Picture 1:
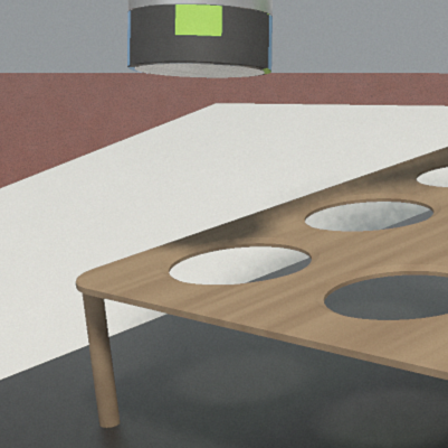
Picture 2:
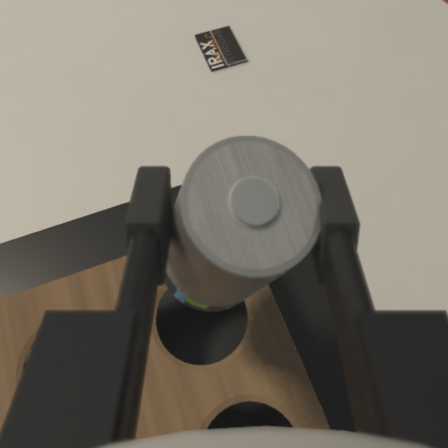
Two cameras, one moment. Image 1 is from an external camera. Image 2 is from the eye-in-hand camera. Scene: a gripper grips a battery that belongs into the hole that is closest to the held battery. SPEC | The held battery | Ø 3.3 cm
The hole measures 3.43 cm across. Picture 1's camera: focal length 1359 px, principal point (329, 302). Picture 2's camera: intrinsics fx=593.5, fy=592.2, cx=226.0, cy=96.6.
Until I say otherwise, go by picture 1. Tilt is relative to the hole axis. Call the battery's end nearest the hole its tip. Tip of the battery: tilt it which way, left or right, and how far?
6.4° to the right
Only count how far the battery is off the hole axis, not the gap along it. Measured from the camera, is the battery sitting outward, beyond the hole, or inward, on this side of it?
Outward
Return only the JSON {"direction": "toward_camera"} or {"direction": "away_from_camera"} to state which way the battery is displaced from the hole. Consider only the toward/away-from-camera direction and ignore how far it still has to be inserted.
{"direction": "away_from_camera"}
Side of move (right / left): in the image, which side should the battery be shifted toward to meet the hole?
Right
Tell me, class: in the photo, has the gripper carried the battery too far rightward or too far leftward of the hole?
It has carried it too far leftward.
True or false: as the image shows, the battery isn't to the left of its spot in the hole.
False
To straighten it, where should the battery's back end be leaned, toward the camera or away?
It should be leaned toward the camera.
